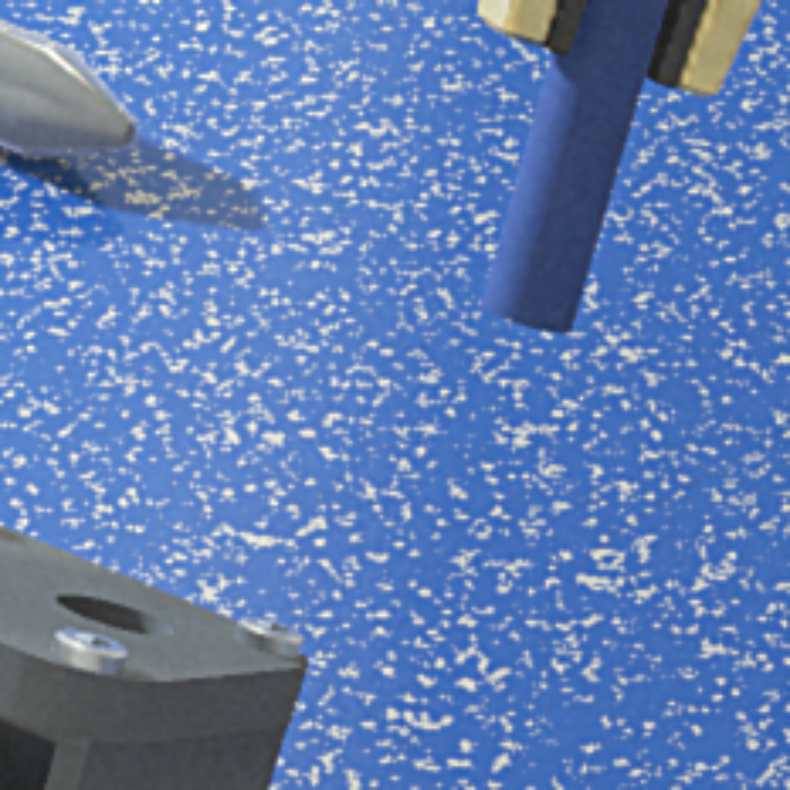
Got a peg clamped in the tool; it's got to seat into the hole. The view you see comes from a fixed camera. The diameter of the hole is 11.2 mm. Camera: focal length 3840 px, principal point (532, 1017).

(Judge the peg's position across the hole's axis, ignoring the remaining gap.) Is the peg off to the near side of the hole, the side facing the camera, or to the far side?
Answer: far
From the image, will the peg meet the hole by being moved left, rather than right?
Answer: Yes
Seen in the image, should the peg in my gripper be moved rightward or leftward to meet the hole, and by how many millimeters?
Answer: Leftward, 29 mm
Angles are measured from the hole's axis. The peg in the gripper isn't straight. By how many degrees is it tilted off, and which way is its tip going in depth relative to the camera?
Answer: 5°, tip away from the camera
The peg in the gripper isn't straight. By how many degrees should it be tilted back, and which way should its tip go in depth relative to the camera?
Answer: 5°, tip toward the camera
